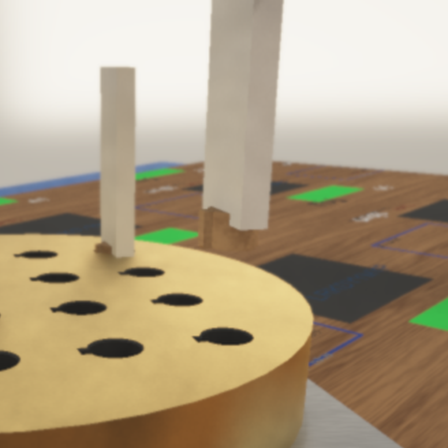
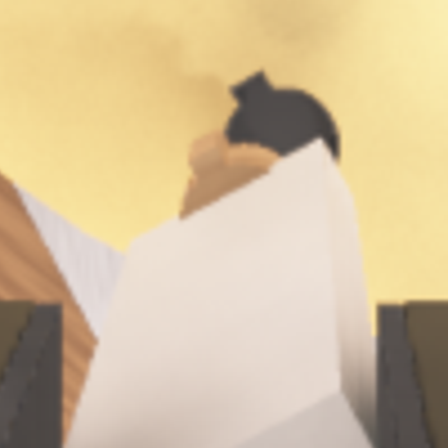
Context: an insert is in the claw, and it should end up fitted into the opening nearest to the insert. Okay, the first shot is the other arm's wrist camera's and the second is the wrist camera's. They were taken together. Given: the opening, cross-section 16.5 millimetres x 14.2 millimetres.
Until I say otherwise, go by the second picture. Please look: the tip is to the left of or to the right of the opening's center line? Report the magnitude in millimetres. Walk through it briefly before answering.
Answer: Tip at (243, 203), opening at (281, 145)
Gap along the axis ≈ 27.2 mm
Pushed straight in, it lands at (249, 146)
Its miss has a component of 31.6 px to the left
Scale that way ≈ 7.64 px/mm
Offset = 31.6 / 7.64 = 4.1 mm
So: left, 4.1 mm
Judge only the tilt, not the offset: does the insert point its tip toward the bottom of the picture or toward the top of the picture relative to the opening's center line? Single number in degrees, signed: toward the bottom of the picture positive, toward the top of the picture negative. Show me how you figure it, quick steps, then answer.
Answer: Tip at (243, 203)
50 mm back along its center line: (227, 361)
If it were straight, that would be at (227, 362)
The difference has a component of 0.6 px toward the top of the picture
At about 11.67 px/mm, that's 0.6 / 11.67 = 0.1 mm
Its back end leans asin(0.1 / 50) = 0° that way
So: 0
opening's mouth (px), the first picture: (226, 336)
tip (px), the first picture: (231, 246)
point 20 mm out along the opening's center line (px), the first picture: (230, 268)
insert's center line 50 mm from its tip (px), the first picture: (243, 45)
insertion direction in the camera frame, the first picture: [-0.04, 0.94, 0.33]
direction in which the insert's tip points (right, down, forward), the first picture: [-0.04, 0.94, 0.33]
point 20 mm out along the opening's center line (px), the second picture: (280, 185)
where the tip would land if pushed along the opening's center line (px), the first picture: (226, 341)
